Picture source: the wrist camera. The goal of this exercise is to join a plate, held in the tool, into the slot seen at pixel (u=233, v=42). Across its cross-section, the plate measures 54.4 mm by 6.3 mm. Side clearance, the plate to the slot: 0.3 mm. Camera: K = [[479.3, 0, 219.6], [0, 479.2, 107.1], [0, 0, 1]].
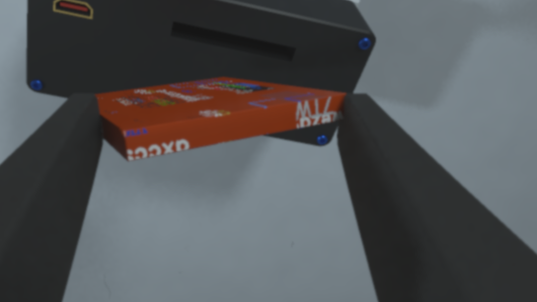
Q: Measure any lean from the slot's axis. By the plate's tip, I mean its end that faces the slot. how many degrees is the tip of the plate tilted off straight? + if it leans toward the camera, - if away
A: -28°
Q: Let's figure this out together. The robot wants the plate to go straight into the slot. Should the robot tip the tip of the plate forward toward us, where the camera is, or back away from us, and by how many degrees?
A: Forward toward us, 28 degrees.
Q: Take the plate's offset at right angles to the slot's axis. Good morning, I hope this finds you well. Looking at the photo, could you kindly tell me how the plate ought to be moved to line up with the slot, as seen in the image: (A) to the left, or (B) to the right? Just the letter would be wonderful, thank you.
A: B
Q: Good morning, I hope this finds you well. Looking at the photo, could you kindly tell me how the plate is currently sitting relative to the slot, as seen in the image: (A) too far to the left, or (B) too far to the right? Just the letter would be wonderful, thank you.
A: A
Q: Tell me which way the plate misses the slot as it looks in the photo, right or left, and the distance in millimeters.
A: Left, 29 millimeters
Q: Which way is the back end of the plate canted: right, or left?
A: It's canted right.
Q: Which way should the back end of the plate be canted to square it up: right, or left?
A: It should be canted left.
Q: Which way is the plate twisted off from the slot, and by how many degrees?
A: Counterclockwise, 13°
